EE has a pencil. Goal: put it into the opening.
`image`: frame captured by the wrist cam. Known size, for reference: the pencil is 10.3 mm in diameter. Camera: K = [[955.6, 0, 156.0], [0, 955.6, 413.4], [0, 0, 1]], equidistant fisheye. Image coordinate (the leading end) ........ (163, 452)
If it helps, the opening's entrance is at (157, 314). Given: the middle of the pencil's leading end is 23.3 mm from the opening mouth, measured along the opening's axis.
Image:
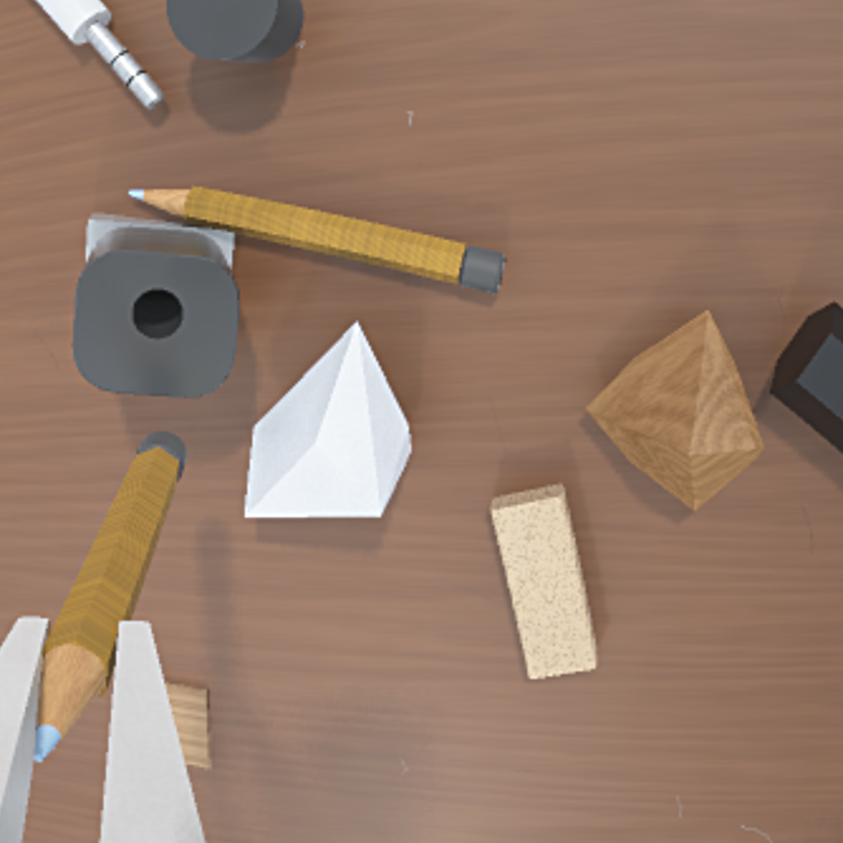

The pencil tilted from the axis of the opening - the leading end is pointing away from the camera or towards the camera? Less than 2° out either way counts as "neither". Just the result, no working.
neither

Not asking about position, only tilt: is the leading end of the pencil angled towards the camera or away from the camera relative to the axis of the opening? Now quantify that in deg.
0.1° towards

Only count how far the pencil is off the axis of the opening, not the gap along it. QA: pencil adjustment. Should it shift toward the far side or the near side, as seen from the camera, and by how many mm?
Near side, 25 mm

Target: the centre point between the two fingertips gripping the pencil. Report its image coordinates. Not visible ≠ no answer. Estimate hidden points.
(84, 635)

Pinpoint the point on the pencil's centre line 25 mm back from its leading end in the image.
(144, 499)

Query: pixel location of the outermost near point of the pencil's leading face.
(163, 433)

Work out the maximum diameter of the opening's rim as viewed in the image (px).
51

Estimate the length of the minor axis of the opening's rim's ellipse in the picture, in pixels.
50

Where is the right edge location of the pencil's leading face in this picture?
(183, 453)

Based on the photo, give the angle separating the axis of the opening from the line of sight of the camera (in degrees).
12.3

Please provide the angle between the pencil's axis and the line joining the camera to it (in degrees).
22.2

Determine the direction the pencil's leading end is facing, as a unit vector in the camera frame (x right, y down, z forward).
[0.15, -0.31, 0.94]

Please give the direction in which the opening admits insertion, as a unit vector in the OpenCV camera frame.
[0.00, -0.31, 0.95]

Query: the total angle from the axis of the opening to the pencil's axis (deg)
8.4
